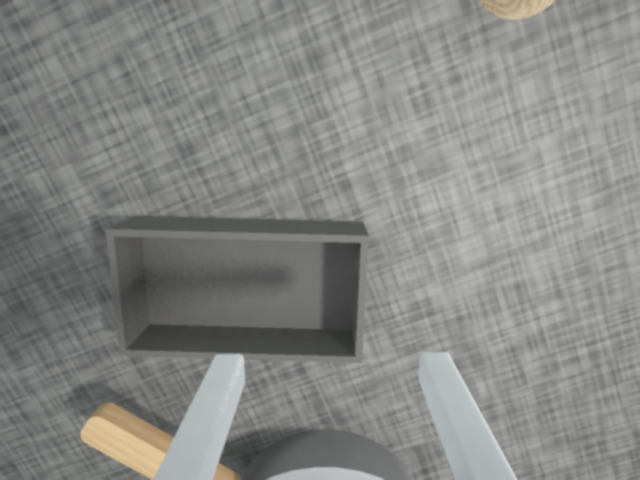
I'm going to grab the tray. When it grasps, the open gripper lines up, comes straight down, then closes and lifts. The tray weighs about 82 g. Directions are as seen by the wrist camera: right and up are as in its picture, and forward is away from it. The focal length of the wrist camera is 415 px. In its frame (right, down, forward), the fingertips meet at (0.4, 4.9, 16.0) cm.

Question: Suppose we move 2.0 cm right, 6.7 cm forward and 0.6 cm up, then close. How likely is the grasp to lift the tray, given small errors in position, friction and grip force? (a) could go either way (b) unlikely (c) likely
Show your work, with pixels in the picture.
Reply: Open fingertips: (303, 319) and (426, 318)
Their height above the table: 4.6 cm
Way in: clear.
Between the pads: nothing. They close 0.8 cm short of it.
Answer: b
